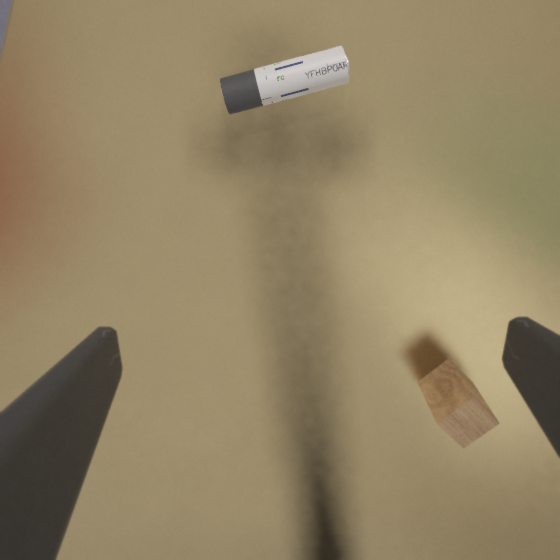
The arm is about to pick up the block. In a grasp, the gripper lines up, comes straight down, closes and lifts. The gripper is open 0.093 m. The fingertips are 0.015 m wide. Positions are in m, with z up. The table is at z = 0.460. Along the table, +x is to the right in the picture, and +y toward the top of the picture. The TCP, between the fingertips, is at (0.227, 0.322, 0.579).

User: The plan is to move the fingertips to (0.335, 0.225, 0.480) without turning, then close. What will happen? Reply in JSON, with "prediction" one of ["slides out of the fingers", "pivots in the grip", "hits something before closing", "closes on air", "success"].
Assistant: {"prediction": "success"}
